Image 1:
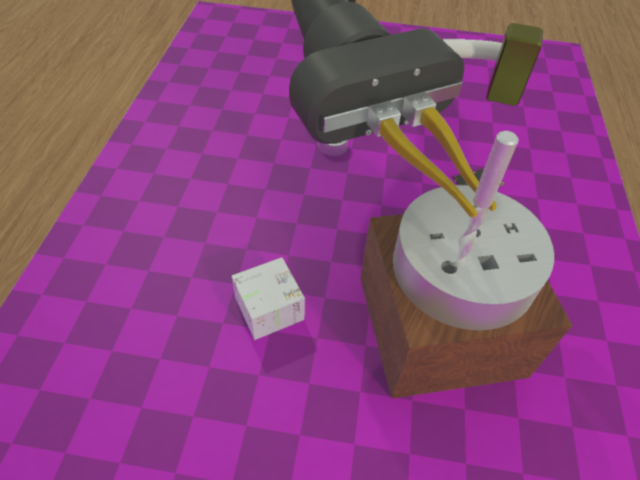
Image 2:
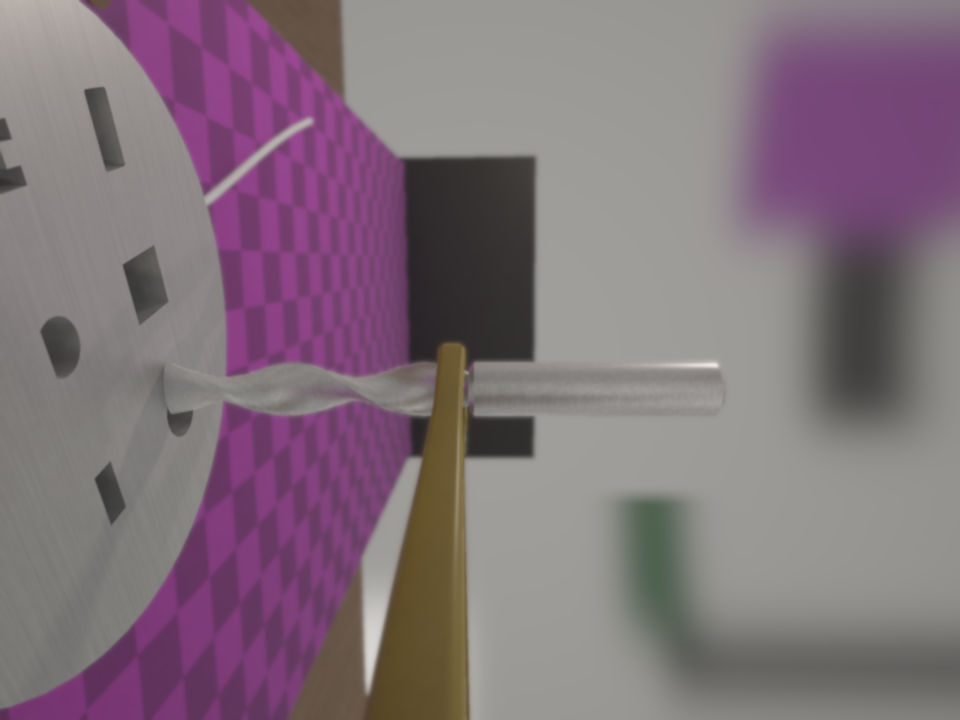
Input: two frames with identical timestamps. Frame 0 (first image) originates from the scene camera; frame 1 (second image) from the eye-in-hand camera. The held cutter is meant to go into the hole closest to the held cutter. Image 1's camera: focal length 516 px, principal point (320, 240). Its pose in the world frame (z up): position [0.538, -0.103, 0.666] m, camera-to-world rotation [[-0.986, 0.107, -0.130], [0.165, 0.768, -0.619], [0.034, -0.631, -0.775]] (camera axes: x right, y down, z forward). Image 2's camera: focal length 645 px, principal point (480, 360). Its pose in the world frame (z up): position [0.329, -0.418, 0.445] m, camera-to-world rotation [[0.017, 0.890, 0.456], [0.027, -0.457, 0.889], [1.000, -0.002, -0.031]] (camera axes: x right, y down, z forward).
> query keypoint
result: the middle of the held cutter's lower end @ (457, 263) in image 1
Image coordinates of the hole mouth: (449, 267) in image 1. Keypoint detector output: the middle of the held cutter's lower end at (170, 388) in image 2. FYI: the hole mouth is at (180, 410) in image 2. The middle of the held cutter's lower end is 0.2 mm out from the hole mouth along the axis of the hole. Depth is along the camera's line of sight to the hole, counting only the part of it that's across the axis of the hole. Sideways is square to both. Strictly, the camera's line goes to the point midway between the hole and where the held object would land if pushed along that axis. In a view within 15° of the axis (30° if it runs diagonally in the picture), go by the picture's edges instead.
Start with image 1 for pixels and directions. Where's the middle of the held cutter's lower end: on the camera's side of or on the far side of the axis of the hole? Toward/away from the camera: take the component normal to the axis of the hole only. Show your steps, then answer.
Image 1: leading end at (457, 263), hole at (449, 267)
Image 2: leading end at (170, 388), hole at (180, 410)
Let g be the gap along the axis, d the offset away from image 1's camera, and s the offset to the right in image 1
s ≈ 4.2 mm
In image 1 it looks 4.3 mm out along the axis: 0.63 g + 0.77 d - 0.01 s = 4.3
In image 2 it looks -2.2 mm out along the axis: 0.89 g - 0.45 d + 0.03 s = -2.2
Solving: g = 0.2 mm, d = 5.5 mm
=> Far side

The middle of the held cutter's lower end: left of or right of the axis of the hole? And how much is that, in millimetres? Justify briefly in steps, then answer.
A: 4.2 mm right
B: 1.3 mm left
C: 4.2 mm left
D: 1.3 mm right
Leading end at (457, 263), hole at (449, 267)
Gap along the axis ≈ 0.2 mm
Pushed straight in, it lands at (457, 263)
Its miss has a component of 6.1 px right
Scale that way ≈ 1.46 px/mm
Offset = 6.1 / 1.46 = 4.2 mm
=> A

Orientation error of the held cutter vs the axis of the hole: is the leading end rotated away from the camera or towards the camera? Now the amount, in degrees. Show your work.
Leading end at (457, 263)
50 mm back along its center line: (475, 217)
If it were straight, that would be at (476, 217)
The difference has a component of 0.5 px towards the camera
At about 1.12 px/mm, that's 0.5 / 1.12 = 0.4 mm
Its back end leans asin(0.4 / 50) = 0° that way
=> 0°
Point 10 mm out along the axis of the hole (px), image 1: (452, 258)
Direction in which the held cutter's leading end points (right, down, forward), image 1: [-0.03, 0.63, 0.78]
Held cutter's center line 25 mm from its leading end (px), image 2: (286, 388)
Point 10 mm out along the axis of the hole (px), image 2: (225, 410)
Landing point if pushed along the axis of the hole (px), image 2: (169, 388)
